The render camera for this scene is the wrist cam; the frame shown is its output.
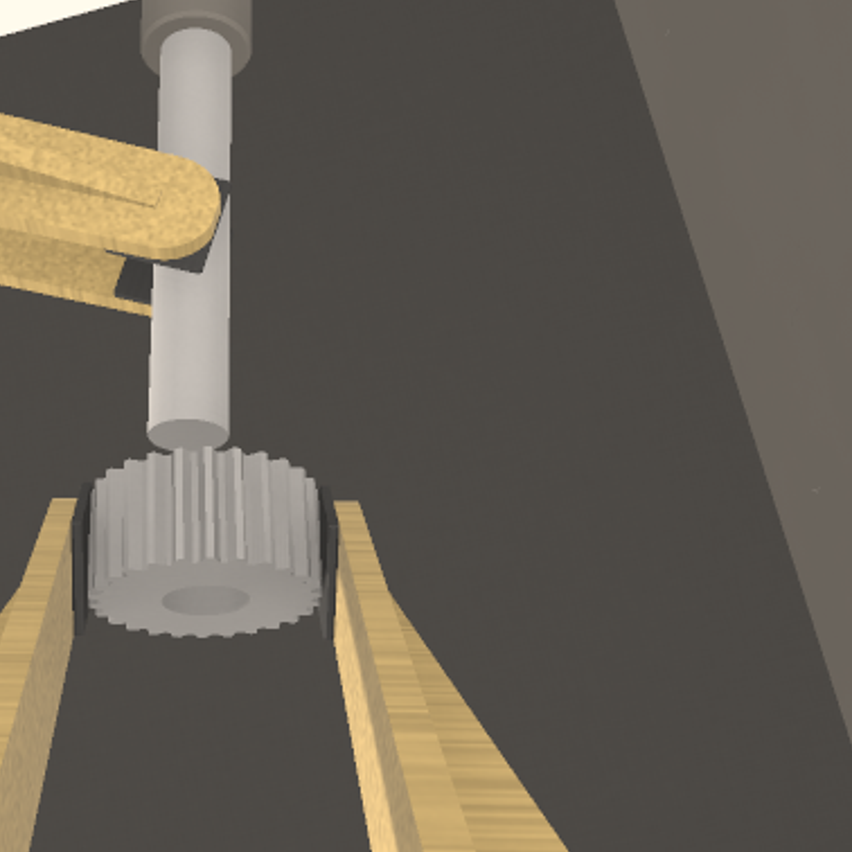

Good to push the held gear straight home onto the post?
Not yet. Swing the held gear's rear end 2.1° to the far side, pivoting on its leading end. Shift the held gear 2.2 mm left and 0.5 mm to the far side. Then slide it straight on.
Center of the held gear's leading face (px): x=203, y=496
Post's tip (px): x=188, y=436
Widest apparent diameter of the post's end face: 81 px
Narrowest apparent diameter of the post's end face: 33 px
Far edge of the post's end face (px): x=188, y=452
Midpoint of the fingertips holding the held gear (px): x=204, y=537
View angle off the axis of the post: 65.6°
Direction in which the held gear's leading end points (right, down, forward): [-0.02, -0.89, 0.45]
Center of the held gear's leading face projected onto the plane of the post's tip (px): x=204, y=434
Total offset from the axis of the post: 2.2 mm
